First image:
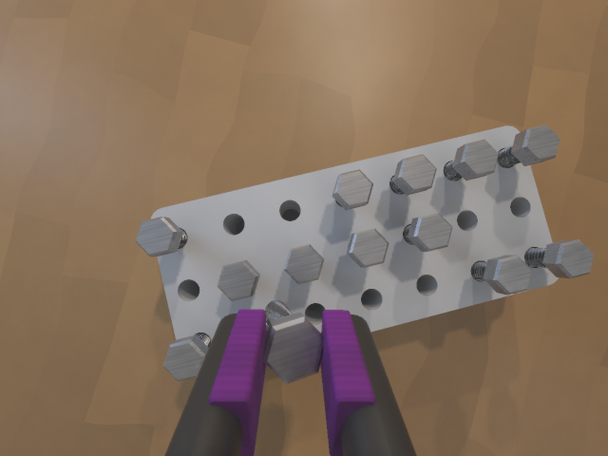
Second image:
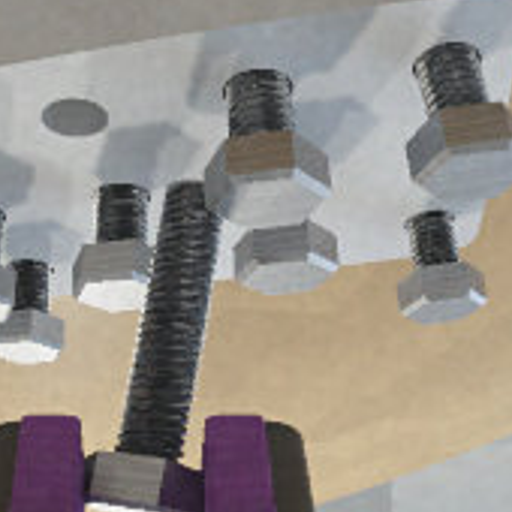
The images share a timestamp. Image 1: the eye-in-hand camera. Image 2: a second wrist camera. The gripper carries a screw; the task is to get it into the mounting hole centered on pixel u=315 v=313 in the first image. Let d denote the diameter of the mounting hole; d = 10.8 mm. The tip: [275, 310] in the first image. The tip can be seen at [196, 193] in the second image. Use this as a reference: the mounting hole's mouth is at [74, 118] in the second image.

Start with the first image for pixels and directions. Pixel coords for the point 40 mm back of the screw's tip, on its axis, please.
[290, 339]
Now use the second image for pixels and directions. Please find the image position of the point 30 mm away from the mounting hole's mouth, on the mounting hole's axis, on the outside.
[66, 296]
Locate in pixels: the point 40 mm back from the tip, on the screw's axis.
[149, 449]
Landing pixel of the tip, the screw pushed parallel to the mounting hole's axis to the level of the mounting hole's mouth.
[194, 133]
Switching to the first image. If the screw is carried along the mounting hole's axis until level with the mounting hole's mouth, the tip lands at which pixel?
[277, 305]
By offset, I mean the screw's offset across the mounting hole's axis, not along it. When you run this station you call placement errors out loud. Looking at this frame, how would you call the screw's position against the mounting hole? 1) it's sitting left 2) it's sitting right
1
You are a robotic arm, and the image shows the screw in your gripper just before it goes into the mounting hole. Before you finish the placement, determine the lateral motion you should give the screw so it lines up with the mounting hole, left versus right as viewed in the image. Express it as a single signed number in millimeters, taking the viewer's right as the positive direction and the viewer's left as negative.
+19 mm
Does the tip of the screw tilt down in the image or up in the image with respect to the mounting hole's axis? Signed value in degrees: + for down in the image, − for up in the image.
+1
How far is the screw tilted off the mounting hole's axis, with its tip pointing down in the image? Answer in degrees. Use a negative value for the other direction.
+1
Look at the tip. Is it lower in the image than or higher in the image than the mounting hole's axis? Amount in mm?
higher, 4 mm
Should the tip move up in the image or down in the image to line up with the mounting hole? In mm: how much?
down, 4 mm
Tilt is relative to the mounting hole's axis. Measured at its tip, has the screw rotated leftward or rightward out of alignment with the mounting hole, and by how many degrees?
Leftward, 11°
